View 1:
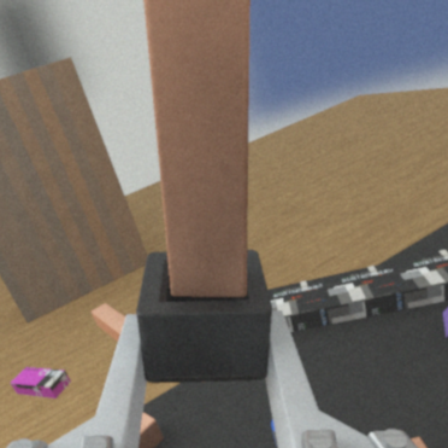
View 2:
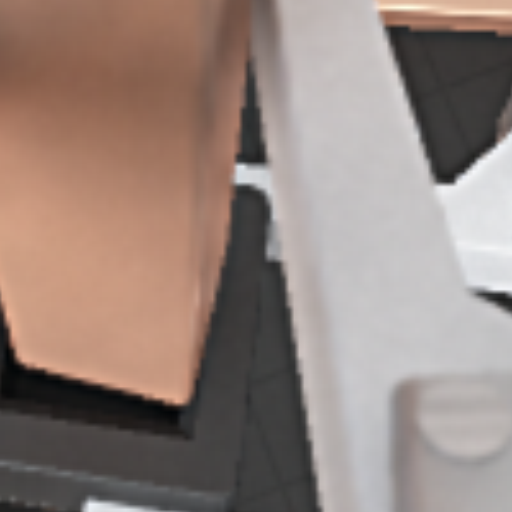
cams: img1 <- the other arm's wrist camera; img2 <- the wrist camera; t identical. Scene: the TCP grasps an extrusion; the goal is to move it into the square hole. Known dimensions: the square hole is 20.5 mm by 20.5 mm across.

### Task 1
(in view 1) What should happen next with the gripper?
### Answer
Roll the extrusion 6° anticlockwise, as seen from its tail end. Move the extrusion 2.1 mm to the left and 2.2 mm further from the camera. Then slide it straight in.
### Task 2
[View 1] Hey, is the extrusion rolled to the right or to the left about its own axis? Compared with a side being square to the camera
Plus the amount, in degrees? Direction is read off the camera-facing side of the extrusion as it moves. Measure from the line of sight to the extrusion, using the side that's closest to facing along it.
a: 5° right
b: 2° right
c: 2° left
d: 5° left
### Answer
d
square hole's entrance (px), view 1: (203, 278)
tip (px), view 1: (210, 276)
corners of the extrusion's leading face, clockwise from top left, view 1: (180, 259), (246, 259), (246, 296), (170, 295)
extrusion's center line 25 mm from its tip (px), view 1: (207, 190)
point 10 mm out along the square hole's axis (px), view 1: (202, 246)
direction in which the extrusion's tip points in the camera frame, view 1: [0.04, 0.85, 0.53]
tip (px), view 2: (123, 295)
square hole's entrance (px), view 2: (101, 315)
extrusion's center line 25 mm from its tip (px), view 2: (118, 232)
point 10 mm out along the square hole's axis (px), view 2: (98, 290)
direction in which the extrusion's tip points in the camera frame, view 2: [0.03, 0.49, 0.87]
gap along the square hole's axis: 1.6 mm
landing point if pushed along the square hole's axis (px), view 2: (123, 299)
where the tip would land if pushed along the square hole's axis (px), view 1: (211, 281)
